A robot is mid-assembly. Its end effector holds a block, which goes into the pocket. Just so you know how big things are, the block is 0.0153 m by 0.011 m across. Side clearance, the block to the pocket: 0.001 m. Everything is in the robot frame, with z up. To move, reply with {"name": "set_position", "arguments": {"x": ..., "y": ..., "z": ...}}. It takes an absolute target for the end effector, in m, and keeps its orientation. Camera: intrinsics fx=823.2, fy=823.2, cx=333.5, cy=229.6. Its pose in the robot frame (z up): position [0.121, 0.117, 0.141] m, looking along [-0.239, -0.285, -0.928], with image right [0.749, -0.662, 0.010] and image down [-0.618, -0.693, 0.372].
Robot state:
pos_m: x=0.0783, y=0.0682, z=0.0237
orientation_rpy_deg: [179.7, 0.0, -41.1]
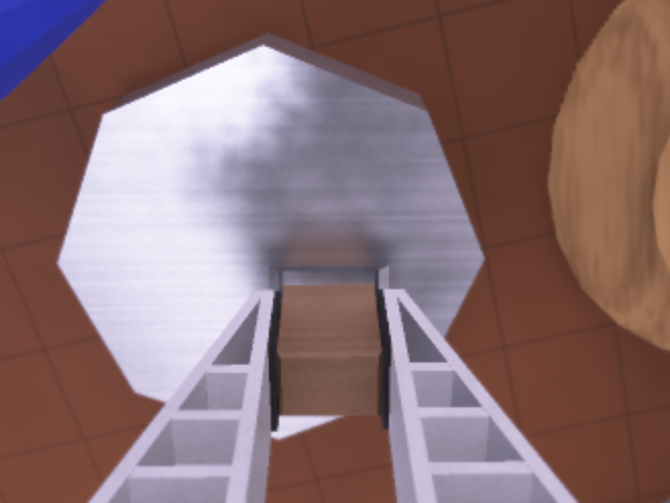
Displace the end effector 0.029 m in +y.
{"name": "set_position", "arguments": {"x": 0.0783, "y": 0.0972, "z": 0.0237}}
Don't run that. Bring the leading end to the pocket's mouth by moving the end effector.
{"name": "set_position", "arguments": {"x": 0.0783, "y": 0.0682, "z": 0.0225}}
